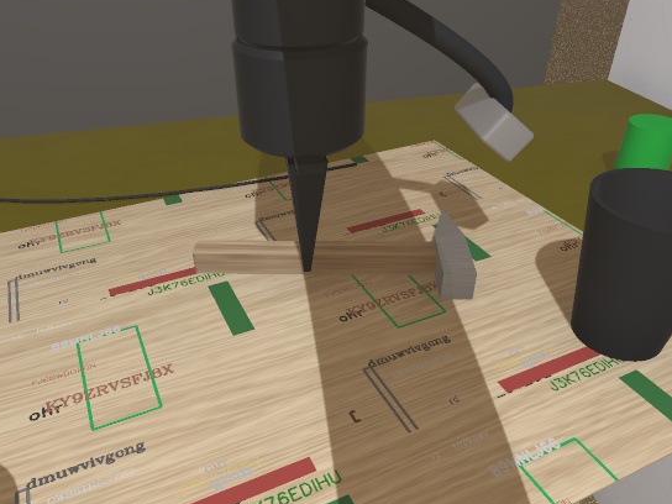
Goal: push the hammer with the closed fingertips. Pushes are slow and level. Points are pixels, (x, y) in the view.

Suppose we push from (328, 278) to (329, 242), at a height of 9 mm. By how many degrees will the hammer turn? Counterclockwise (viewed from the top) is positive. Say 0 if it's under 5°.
-22
